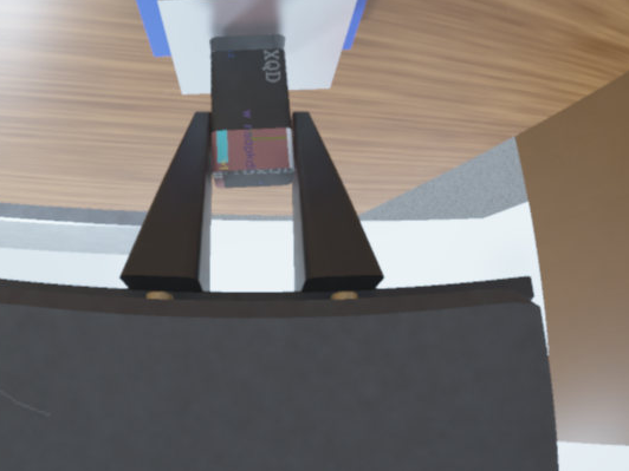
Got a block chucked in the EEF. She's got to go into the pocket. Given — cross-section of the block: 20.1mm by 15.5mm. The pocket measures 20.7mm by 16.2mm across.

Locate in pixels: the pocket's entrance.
[247, 50]
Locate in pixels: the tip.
[247, 63]
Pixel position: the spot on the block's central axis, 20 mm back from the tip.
[251, 130]
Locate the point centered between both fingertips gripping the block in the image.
[252, 119]
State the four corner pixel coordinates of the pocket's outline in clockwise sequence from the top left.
[208, 37], [286, 34], [282, 63], [212, 66]
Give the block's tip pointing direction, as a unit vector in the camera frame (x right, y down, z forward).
[-0.05, -0.93, 0.37]
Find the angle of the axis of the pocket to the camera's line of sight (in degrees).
59.0
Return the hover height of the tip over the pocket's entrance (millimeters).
4
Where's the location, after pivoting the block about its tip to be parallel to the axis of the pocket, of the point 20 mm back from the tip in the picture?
[251, 130]
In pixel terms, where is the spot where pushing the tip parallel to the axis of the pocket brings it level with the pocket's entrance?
[247, 50]
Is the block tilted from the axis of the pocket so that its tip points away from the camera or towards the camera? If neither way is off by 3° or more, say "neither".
neither
